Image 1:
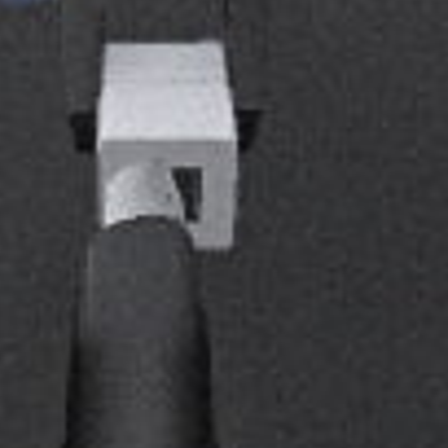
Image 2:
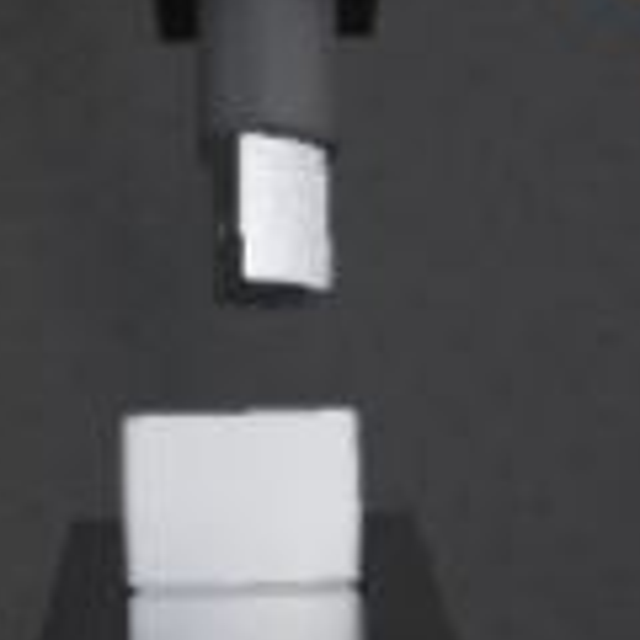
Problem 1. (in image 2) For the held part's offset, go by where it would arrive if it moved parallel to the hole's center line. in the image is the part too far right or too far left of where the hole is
too far right

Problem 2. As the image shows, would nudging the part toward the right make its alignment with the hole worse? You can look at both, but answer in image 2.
Yes

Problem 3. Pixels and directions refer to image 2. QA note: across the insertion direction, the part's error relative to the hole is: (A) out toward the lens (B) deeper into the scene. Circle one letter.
A

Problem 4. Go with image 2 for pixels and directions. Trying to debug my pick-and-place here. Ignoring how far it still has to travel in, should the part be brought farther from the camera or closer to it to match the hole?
Farther
